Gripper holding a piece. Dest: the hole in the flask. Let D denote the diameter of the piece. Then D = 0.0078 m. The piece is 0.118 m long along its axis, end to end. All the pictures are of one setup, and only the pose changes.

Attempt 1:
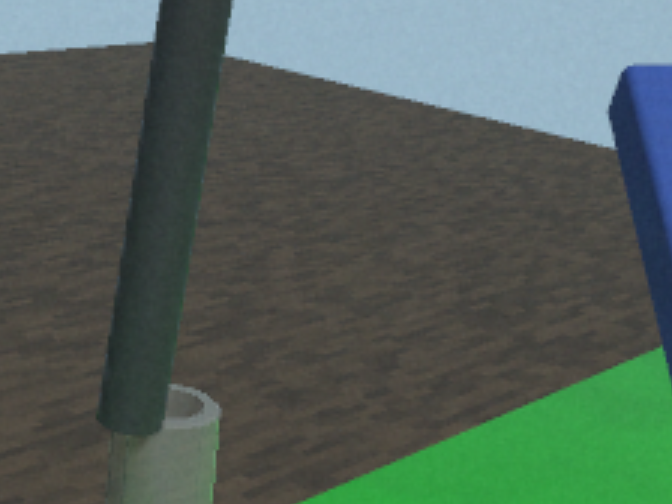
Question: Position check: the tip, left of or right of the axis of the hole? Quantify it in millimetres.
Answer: left, 4.2 mm
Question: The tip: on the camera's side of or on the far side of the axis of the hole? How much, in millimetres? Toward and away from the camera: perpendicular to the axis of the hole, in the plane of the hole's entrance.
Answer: camera's side, 6.8 mm

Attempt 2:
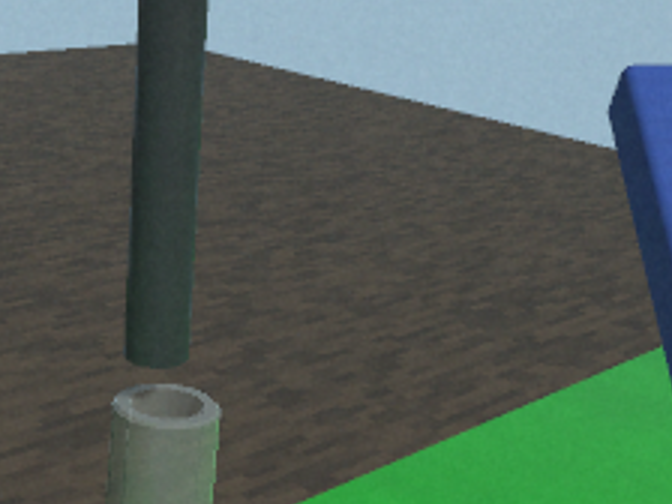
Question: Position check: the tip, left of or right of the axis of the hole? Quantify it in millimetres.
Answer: left, 1.8 mm
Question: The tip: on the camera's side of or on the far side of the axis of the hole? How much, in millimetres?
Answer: camera's side, 0.1 mm

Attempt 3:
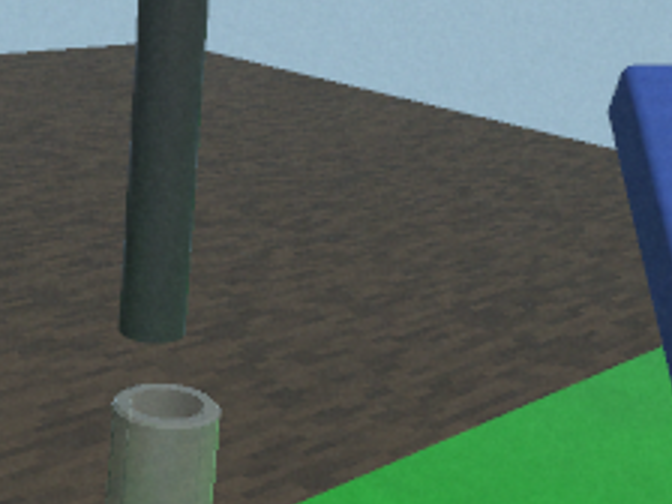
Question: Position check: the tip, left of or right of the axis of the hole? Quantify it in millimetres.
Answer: left, 2.5 mm
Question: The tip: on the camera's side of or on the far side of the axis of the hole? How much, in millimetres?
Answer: camera's side, 3.5 mm

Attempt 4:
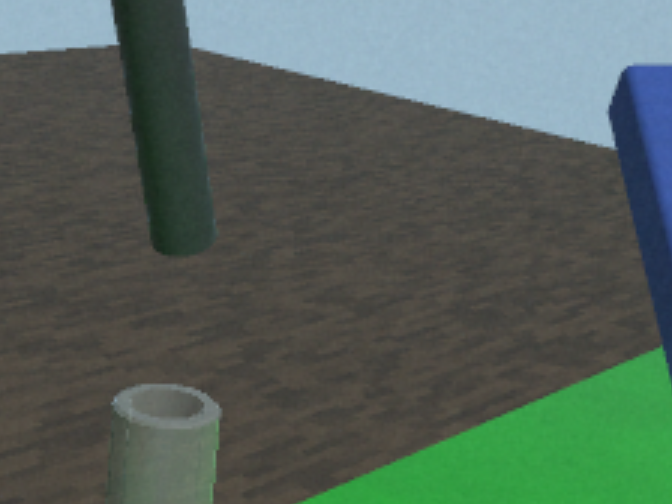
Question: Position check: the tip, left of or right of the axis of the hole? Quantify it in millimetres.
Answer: right, 0.4 mm
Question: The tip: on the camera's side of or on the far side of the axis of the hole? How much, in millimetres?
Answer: far side, 0.1 mm

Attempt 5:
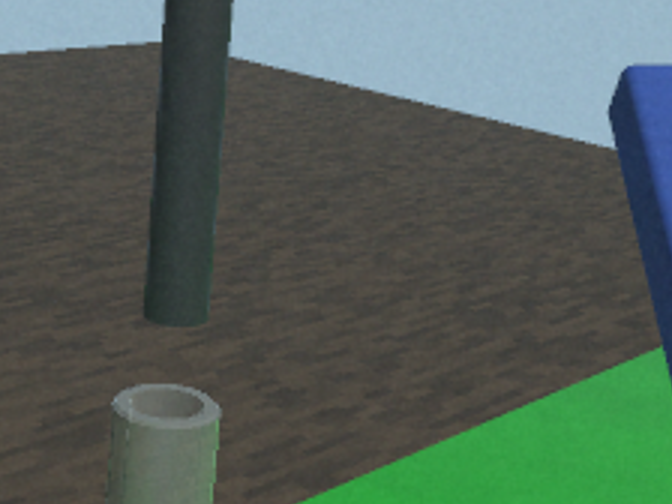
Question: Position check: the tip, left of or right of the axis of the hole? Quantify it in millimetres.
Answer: right, 0.2 mm
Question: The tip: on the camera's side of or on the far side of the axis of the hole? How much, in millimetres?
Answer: camera's side, 0.4 mm

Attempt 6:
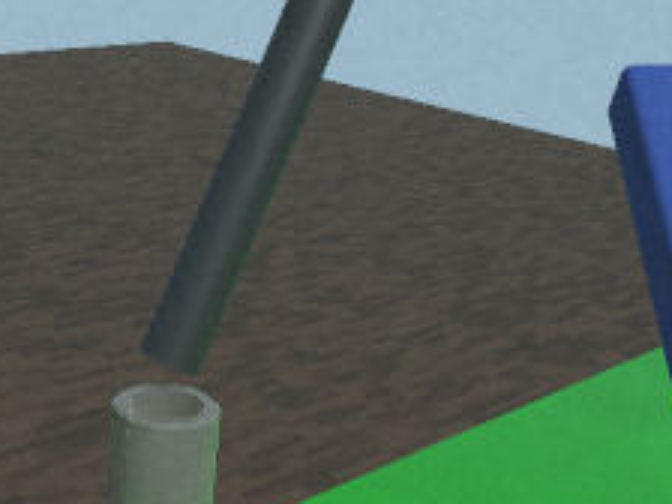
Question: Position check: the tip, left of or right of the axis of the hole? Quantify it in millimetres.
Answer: left, 0.3 mm
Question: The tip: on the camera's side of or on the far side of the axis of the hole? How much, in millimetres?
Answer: far side, 4.8 mm

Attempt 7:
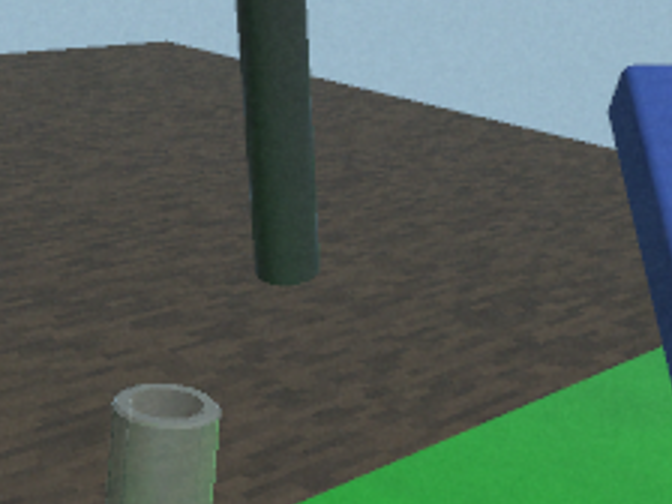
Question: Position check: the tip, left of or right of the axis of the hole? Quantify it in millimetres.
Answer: right, 12.9 mm
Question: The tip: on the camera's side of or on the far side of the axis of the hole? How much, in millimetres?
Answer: far side, 4.0 mm
